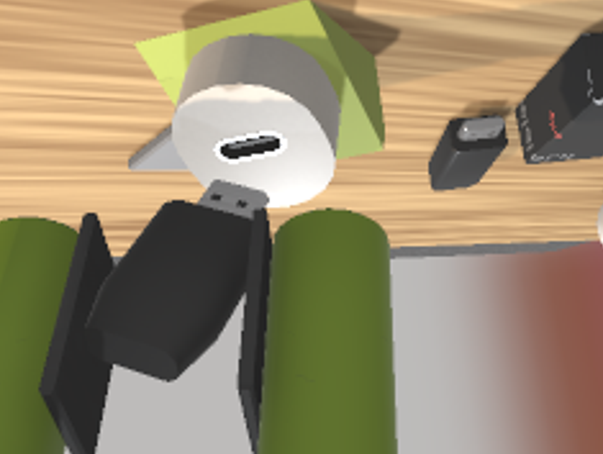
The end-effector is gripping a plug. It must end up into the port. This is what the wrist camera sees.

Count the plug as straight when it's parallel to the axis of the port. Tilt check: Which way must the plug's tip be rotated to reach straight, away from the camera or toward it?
The tip must be rotated 3.2° toward the camera.
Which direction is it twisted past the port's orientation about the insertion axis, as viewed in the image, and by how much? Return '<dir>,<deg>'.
clockwise,18.2
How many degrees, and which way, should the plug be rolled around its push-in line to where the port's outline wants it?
18.2° counterclockwise.
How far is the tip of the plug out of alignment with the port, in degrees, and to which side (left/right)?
17.7 degrees, right
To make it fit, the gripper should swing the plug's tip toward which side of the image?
Left
